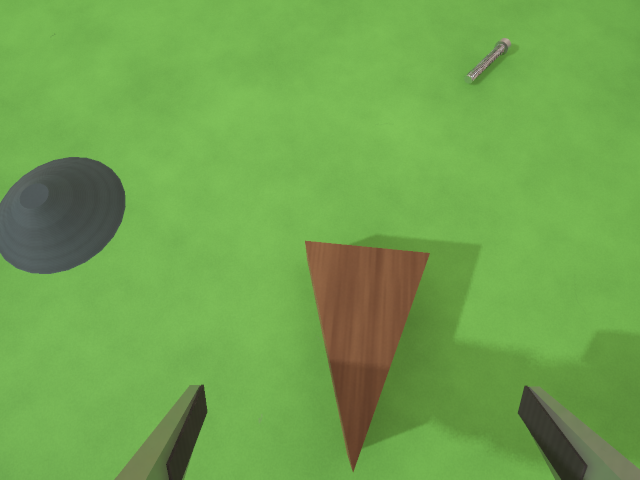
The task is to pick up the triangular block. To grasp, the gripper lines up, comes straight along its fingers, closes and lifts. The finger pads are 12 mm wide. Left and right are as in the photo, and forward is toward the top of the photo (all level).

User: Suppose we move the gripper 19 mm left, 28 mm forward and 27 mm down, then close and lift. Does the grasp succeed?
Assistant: Yes
